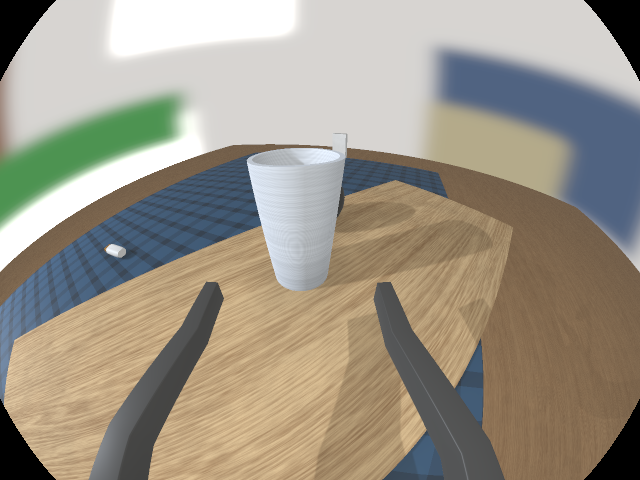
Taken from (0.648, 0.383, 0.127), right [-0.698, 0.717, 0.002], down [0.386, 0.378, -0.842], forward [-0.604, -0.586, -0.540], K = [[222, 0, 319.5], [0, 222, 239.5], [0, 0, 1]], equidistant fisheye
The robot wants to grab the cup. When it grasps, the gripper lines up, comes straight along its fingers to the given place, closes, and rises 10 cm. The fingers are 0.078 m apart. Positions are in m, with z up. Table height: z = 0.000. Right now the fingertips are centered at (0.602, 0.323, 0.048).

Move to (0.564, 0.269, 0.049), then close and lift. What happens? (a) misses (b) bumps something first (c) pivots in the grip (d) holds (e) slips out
d

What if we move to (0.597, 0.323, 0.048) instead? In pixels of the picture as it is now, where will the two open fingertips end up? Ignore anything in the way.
(229, 286) and (380, 285)

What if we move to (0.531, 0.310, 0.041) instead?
(305, 240) and (409, 239)

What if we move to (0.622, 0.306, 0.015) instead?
(200, 326) and (323, 333)

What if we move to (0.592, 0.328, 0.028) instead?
(250, 312) and (386, 310)
